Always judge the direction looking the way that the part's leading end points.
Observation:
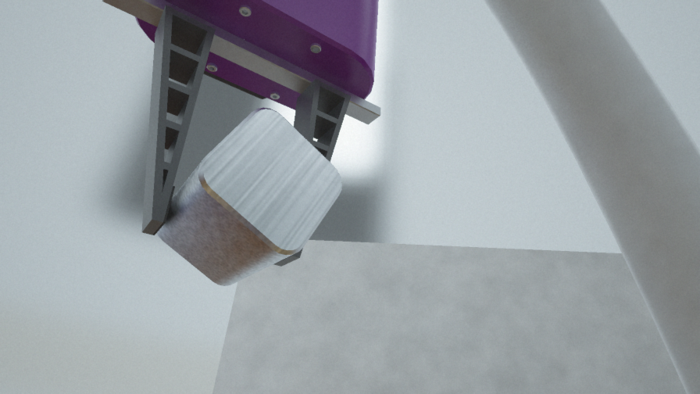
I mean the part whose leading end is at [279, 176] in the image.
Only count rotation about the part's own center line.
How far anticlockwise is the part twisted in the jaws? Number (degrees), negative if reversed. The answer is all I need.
27

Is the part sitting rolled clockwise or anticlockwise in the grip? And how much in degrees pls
27° anticlockwise
